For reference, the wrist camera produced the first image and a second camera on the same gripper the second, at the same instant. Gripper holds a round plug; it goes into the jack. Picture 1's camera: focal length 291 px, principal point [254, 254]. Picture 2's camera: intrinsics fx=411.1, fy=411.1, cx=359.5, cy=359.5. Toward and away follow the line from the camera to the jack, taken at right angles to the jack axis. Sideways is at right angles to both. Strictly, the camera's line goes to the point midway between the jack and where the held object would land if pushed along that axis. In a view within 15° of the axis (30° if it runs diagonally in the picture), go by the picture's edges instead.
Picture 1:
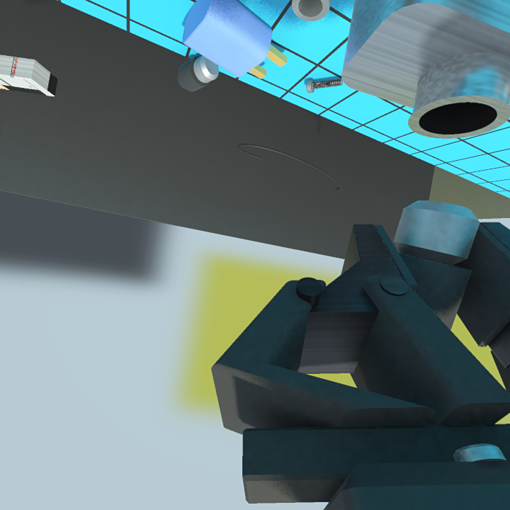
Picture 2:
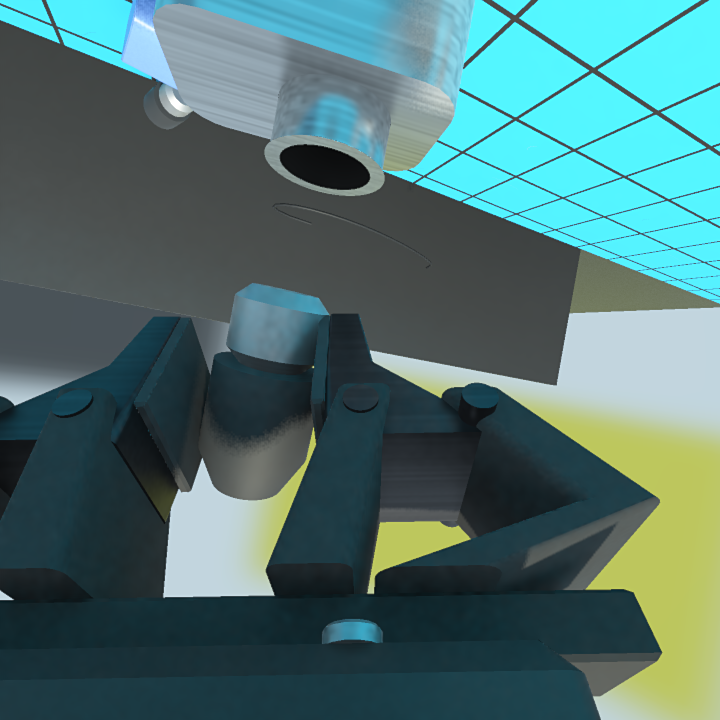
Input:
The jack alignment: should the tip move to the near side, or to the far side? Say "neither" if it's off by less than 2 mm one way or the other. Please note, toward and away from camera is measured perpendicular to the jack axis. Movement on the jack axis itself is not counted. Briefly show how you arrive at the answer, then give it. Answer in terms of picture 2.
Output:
Picture 2: tip at [286, 290], jack at [325, 169]
Picture 1: tip at [442, 205], jack at [455, 119]
Let g be the gap along the axis, d the offset away from picture 2's camera, and s the offset to the right in picture 2
s ≈ -3.1 mm
In picture 2 it looks 20.9 mm out along the axis: 0.92 g + 0.4 d + 0.01 s = 20.9
In picture 1 it looks 0.5 mm across the axis (right is positive): -0.66 d + 0.75 s = 0.5
Solving: g = 24.6 mm, d = -4.3 mm
=> far side
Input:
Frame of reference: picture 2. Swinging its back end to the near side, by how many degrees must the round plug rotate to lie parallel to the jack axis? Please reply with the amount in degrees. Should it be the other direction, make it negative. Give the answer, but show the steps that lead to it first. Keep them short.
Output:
If it were straight, the round plug would be seen about 82° from end-on
It's seen about 91° from end-on
Its back end leans 91 - 82 = 9° to the far side, so its tip points to the near side
=> 9
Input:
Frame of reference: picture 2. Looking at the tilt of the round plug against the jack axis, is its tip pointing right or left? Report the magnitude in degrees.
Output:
2 degrees right
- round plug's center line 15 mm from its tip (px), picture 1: [424, 262]
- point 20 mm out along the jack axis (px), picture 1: [442, 193]
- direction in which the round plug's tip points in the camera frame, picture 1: [0.23, -0.96, -0.15]
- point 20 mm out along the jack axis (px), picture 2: [306, 272]
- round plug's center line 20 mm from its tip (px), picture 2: [264, 396]
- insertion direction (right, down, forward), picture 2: [0.18, -0.98, 0.00]
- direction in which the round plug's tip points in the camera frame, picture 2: [0.23, -0.96, -0.15]
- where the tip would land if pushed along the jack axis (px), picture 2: [310, 154]
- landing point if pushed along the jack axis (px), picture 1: [459, 109]
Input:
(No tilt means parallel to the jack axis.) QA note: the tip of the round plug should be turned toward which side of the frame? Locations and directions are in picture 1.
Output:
Left
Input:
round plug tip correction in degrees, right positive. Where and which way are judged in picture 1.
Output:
-7
